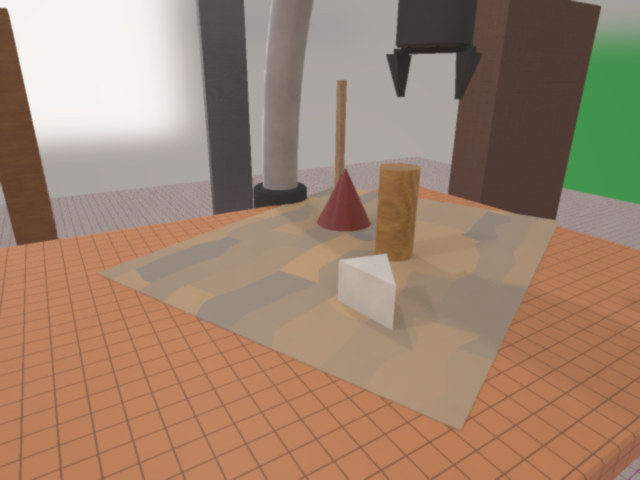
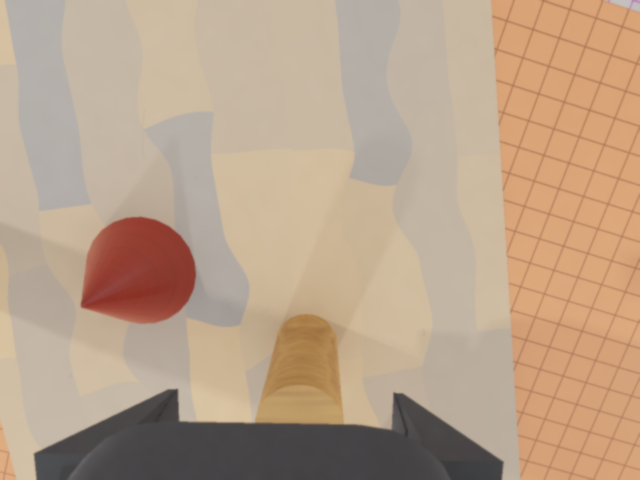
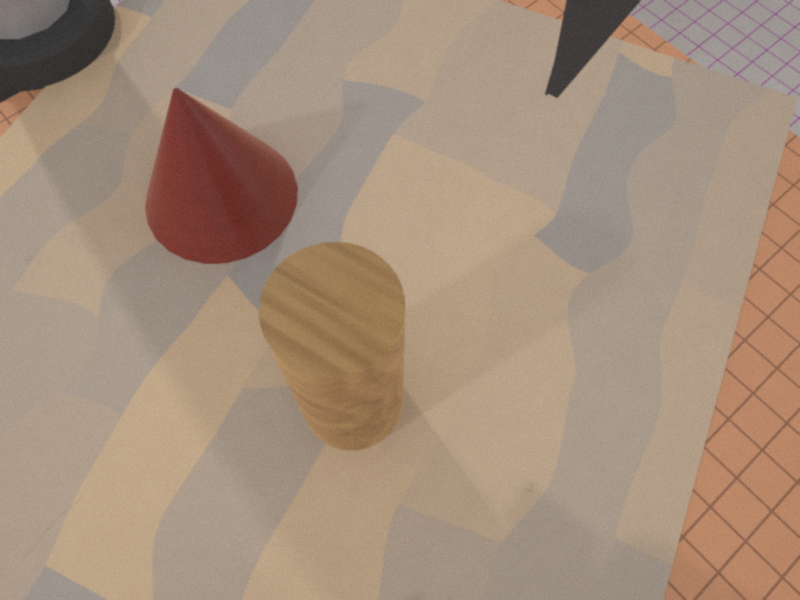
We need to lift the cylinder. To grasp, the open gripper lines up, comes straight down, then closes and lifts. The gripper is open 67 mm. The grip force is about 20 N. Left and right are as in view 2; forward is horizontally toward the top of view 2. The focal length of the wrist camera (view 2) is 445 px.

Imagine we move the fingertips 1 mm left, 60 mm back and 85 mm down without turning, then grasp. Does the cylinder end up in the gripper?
Yes

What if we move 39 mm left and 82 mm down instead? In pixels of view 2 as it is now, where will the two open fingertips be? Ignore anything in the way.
[152, 317] and [287, 320]

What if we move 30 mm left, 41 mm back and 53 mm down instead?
[155, 428] and [305, 430]

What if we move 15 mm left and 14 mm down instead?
[149, 384] and [342, 387]

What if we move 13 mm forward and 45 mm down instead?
[212, 319] and [376, 322]

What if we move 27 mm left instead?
[94, 406] and [307, 410]

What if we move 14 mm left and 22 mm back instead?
[139, 469] and [347, 473]
